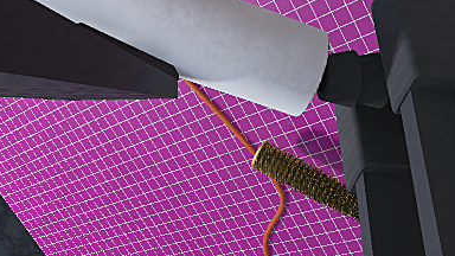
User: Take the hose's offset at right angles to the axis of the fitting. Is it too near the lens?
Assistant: Yes

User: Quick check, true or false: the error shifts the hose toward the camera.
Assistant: True

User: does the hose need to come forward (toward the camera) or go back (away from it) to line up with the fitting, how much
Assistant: back, 1.5 mm

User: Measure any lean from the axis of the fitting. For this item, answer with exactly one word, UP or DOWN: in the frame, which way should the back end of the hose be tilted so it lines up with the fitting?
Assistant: DOWN

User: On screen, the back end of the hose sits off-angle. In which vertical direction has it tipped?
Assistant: Up
